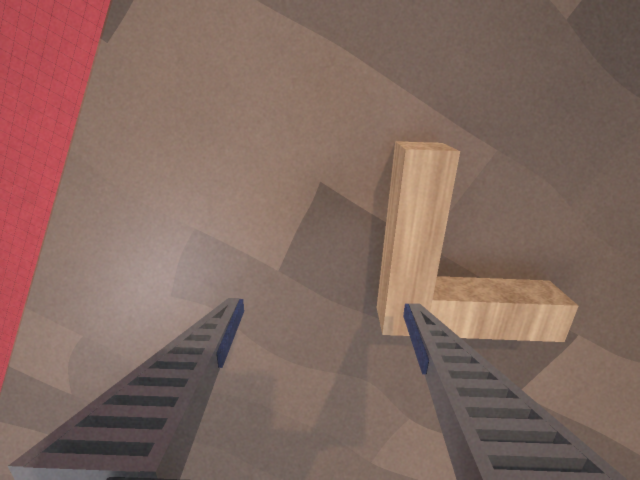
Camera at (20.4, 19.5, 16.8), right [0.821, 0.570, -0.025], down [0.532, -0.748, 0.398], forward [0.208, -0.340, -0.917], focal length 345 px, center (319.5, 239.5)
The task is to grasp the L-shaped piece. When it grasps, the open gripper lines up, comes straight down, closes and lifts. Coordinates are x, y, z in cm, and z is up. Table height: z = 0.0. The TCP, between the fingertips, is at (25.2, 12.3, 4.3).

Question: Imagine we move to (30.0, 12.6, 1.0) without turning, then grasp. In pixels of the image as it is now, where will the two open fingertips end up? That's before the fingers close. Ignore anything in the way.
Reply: (335, 310) and (462, 313)

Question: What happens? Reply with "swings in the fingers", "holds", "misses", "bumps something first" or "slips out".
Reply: bumps something first

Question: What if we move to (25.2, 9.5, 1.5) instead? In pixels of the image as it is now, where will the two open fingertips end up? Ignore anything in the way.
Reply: (230, 310) and (359, 314)

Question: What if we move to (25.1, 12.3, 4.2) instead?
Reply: (242, 303) and (400, 307)
